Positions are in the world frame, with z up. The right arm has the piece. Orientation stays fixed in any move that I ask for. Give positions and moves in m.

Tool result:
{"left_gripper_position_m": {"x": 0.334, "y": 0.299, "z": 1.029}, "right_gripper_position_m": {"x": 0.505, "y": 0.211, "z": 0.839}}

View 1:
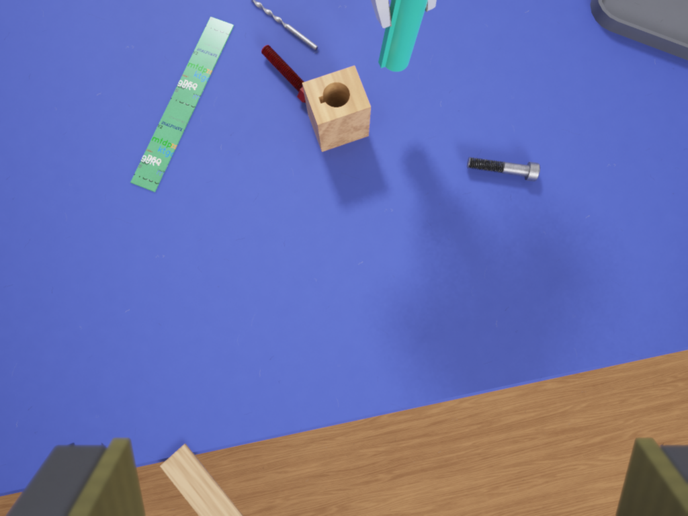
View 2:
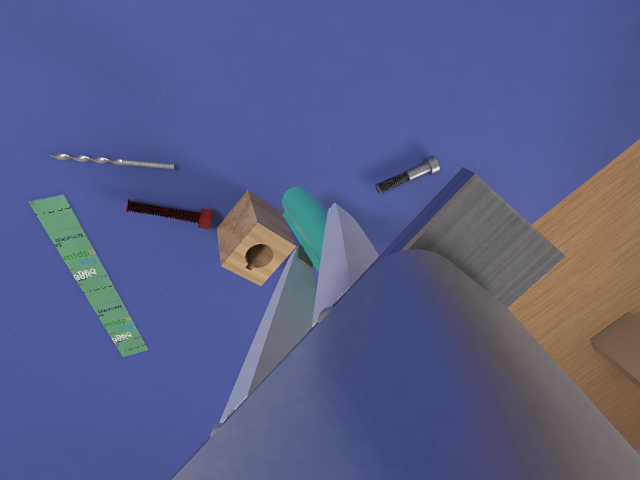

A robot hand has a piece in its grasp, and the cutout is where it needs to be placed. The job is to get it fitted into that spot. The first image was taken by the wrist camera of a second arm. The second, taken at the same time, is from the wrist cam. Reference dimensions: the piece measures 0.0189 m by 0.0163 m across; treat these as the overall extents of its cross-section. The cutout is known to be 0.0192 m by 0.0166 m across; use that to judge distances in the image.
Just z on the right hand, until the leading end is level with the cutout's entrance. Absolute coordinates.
{"x": 0.505, "y": 0.211, "z": 0.836}

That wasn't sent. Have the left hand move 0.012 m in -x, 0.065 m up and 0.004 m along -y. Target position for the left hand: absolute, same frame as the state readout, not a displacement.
{"x": 0.322, "y": 0.295, "z": 1.094}
